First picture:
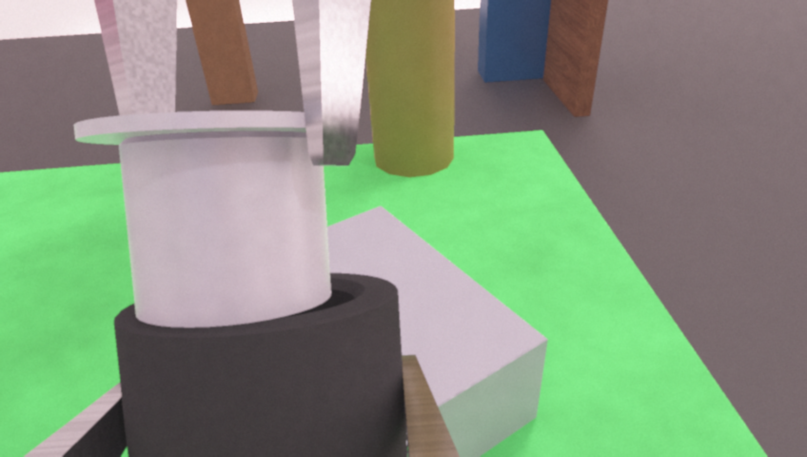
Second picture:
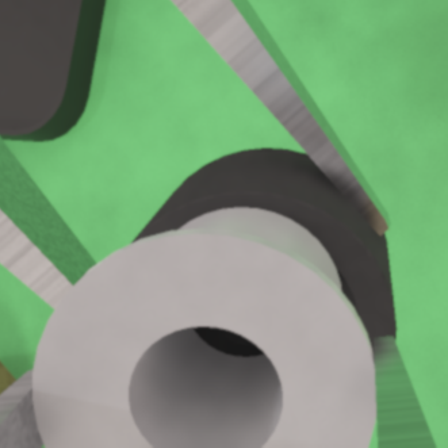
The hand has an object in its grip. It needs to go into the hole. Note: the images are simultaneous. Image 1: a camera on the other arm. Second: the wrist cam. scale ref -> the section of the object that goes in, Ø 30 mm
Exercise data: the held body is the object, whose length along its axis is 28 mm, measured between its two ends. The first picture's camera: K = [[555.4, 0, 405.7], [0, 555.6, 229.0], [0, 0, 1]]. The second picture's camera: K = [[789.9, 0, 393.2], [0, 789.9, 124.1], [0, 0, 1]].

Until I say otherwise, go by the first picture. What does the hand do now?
Shift the object 4.2 mm to the right and 3.6 mm further from the camera. Then slide it straight in.
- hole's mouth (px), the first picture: [264, 296]
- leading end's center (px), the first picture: [238, 300]
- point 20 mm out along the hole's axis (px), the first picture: [254, 178]
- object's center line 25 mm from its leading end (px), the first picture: [225, 144]
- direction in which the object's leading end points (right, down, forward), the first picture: [0.04, 0.99, 0.11]
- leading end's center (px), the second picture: [244, 302]
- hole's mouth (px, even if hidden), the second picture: [249, 334]
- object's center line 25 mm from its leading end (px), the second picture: [211, 384]
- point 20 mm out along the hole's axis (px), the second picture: [229, 403]
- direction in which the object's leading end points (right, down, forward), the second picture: [-0.02, -0.18, 0.98]
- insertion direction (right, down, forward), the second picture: [-0.05, -0.19, 0.98]
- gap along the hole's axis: 0.5 mm
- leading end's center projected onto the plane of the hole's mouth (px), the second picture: [244, 300]
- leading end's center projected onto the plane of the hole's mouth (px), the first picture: [238, 303]
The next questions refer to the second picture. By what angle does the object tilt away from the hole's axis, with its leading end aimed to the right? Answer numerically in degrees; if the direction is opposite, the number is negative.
1
